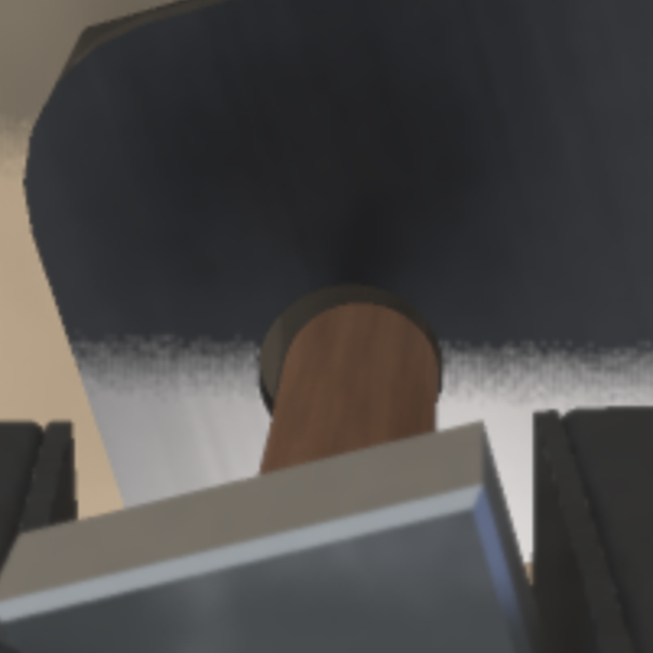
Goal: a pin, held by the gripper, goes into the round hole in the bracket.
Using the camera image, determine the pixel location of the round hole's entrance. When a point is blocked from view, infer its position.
(350, 373)
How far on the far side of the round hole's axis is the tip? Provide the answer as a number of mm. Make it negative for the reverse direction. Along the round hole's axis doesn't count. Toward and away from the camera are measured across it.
-3
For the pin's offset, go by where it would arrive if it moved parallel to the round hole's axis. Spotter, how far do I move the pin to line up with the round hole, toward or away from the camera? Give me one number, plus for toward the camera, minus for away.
-3 mm
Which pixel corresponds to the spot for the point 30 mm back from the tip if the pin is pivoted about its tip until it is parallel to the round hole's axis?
(368, 642)
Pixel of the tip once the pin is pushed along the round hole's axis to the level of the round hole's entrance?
(359, 320)
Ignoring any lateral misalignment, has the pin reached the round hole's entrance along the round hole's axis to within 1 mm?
No
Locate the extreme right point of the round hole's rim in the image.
(443, 371)
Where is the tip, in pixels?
(361, 377)
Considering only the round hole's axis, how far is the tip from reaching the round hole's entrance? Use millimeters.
9 mm
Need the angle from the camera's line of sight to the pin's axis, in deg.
20°
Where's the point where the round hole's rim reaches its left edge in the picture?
(257, 375)
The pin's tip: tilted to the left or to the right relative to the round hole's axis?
Right
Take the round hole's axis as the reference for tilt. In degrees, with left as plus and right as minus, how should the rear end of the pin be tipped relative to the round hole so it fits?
-3°
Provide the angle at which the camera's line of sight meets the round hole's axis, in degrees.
20°
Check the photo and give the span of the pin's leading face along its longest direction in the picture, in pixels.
155 px
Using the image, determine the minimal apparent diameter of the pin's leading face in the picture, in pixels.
145 px
